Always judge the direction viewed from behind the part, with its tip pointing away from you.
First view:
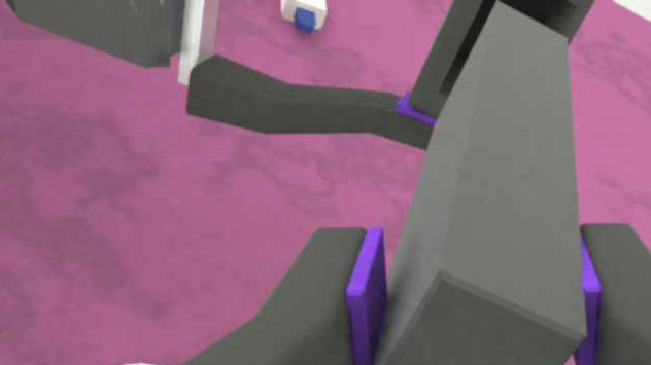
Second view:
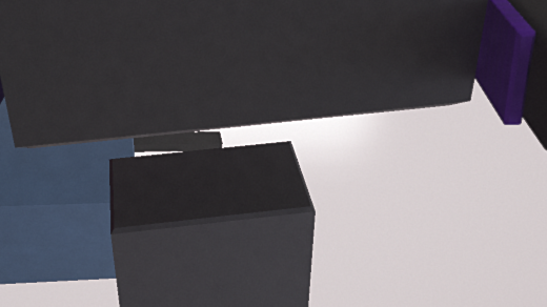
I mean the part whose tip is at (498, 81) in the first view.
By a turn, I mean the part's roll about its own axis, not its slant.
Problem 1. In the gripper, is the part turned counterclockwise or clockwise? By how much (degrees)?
27° clockwise
